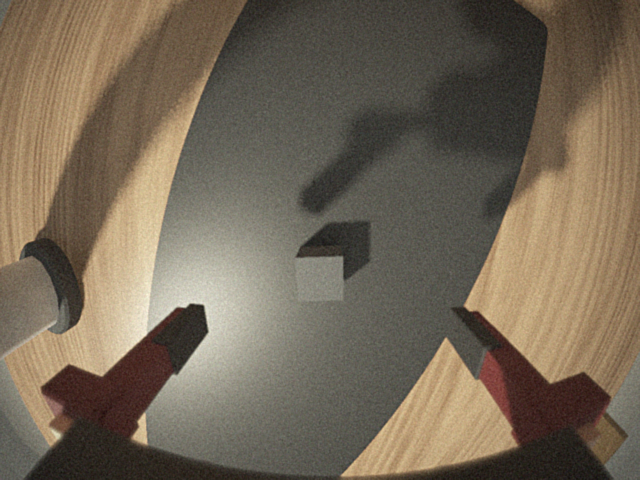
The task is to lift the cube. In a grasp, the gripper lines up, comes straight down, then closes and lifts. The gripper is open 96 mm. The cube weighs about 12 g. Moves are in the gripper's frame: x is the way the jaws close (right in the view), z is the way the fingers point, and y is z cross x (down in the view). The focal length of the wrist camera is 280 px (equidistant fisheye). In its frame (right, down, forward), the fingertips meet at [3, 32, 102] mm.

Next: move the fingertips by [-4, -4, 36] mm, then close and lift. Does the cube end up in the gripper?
No

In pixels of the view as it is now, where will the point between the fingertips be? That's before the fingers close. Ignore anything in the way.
[318, 282]

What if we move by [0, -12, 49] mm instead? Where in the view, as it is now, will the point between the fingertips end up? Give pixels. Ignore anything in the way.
[328, 258]

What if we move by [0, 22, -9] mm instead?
[326, 385]

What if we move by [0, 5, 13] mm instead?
[327, 321]

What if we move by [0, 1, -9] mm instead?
[326, 341]

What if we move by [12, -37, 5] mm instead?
[361, 226]

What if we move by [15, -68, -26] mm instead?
[391, 121]

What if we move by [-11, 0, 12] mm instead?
[300, 310]

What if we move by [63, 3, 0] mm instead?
[476, 326]
